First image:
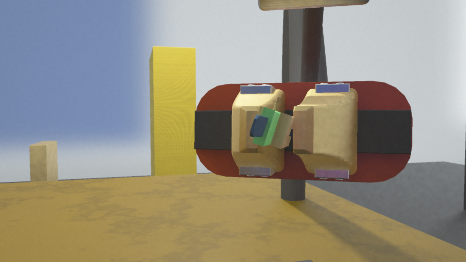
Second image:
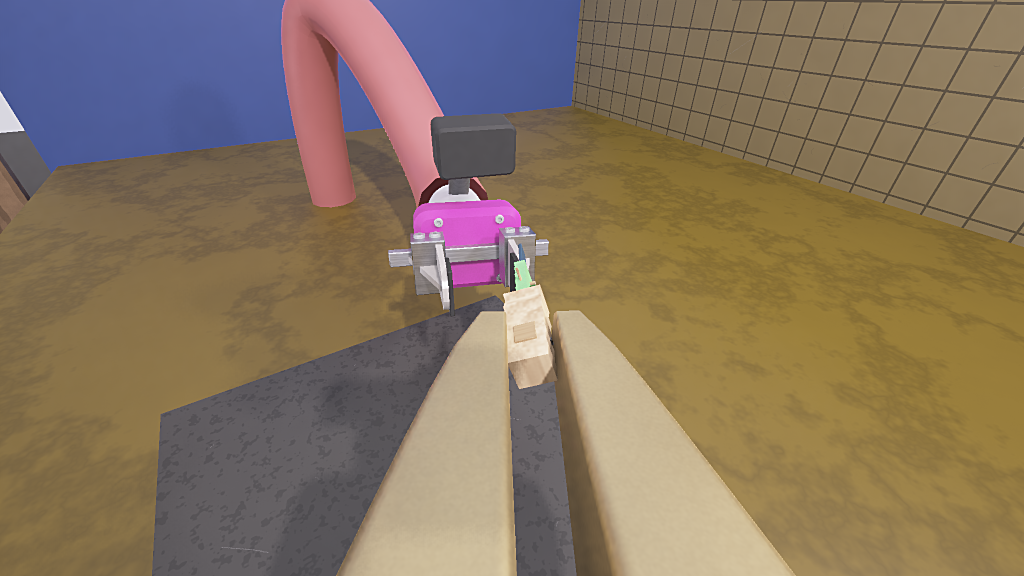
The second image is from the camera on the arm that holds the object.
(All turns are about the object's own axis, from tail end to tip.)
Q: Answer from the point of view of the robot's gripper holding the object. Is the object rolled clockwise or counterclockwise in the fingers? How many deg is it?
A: Counterclockwise, 17.8°

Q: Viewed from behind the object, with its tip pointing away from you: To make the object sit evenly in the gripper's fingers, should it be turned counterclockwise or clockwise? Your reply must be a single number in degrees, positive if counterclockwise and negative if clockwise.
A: -17.8

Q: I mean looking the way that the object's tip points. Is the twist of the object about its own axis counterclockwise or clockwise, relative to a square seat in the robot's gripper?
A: Counterclockwise

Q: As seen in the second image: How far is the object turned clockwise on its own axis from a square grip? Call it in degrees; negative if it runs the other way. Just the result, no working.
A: -17.8
